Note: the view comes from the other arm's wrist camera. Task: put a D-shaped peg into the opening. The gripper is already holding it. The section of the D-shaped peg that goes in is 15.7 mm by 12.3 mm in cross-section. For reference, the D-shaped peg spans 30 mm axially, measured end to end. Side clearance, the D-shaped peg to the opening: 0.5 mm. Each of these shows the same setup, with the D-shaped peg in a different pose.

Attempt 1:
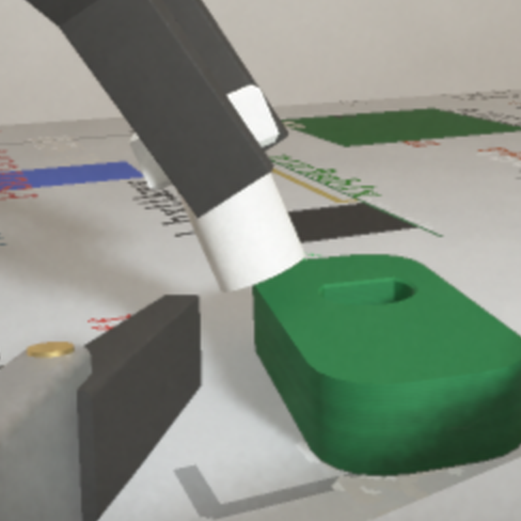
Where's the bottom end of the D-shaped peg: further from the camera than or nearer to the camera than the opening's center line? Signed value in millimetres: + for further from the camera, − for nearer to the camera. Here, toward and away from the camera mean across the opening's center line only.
-3.4
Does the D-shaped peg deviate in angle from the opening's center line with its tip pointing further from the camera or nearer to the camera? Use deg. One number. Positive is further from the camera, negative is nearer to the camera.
-5.5
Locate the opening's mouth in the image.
(367, 289)

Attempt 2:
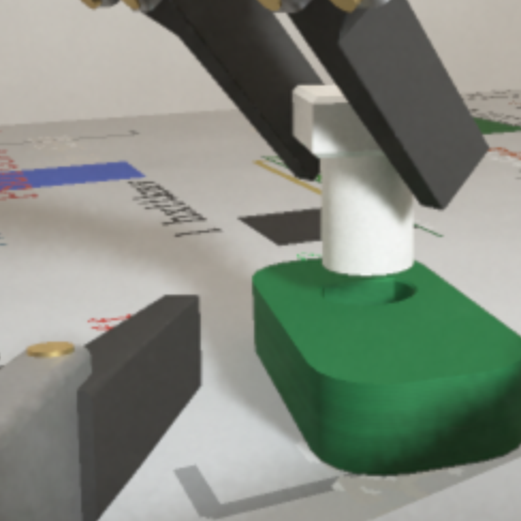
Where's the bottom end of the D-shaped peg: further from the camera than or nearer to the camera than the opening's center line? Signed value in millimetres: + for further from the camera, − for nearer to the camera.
-2.8
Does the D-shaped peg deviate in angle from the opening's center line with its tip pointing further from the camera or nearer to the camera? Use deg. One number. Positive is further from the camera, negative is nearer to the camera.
-0.8
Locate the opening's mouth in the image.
(367, 289)

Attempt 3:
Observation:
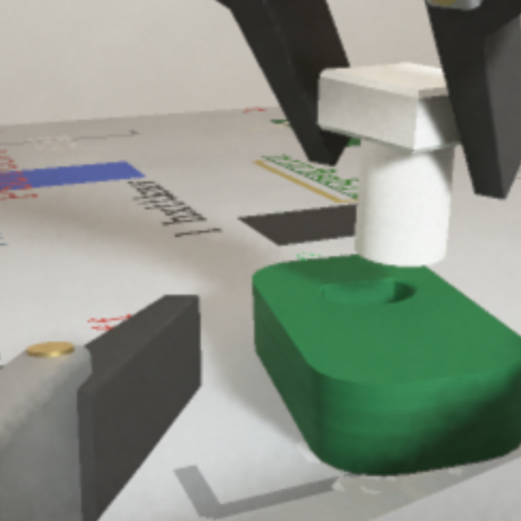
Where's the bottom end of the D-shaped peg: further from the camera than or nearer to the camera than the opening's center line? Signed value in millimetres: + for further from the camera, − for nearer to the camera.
-4.9
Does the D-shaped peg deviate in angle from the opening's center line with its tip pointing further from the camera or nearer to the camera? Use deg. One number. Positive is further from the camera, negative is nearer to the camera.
3.6
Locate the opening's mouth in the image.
(367, 289)
